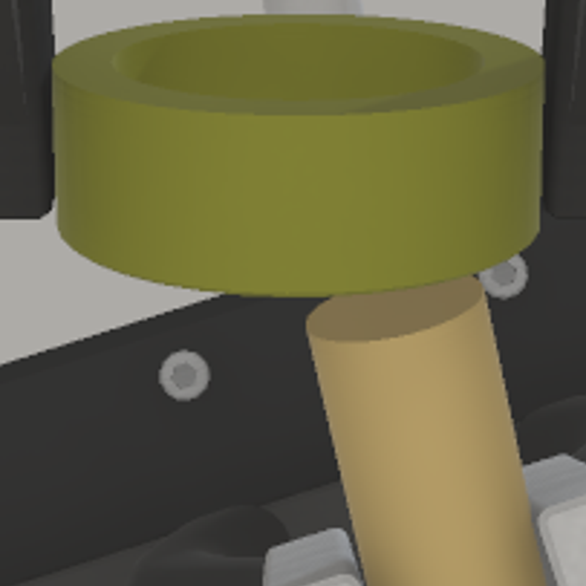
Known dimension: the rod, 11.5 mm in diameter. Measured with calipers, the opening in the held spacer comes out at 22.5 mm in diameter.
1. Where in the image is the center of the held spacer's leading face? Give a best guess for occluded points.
(298, 220)
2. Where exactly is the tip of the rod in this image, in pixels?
(394, 305)
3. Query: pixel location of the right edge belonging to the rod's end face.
(483, 285)
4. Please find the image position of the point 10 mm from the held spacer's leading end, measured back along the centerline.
(298, 61)
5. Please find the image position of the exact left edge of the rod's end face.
(305, 325)
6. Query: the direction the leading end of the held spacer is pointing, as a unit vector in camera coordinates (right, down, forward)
[0.00, 0.97, 0.23]
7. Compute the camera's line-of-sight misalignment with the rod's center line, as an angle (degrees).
71
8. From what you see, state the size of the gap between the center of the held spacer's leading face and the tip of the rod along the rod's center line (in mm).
7.1
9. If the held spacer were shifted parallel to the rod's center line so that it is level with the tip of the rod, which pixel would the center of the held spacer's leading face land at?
(323, 326)
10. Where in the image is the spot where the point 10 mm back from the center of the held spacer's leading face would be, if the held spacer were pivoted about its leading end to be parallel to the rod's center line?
(262, 65)
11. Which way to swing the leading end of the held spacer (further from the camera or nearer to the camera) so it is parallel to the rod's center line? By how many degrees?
1° nearer
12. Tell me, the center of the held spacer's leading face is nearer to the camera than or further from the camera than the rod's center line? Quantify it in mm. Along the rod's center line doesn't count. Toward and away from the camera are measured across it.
0.9 mm nearer
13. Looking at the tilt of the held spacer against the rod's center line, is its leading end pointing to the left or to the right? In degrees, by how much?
13° left
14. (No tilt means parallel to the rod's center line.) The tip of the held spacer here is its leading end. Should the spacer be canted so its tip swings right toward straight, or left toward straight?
Right
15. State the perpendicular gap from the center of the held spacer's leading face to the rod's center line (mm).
4.7
